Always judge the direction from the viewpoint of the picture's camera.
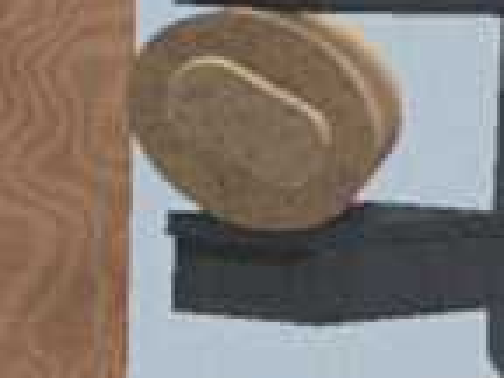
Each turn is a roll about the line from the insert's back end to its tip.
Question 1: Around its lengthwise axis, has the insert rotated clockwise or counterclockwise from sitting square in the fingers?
Clockwise

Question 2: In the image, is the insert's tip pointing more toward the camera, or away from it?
Toward
